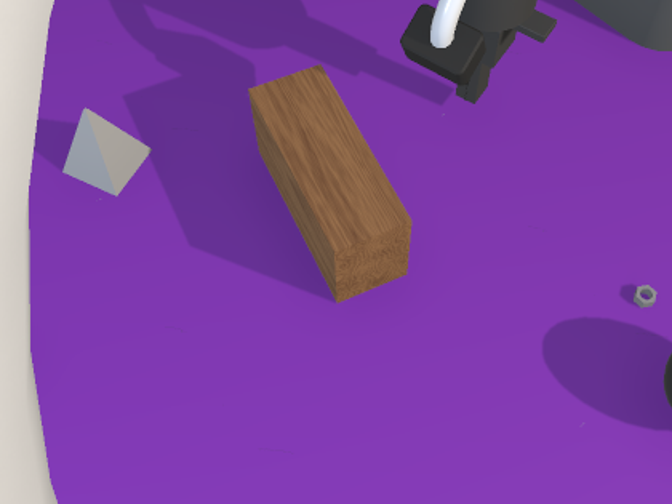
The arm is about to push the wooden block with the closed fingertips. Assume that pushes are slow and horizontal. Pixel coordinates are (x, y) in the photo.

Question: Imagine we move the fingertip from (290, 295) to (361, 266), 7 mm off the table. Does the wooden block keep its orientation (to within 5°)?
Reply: No
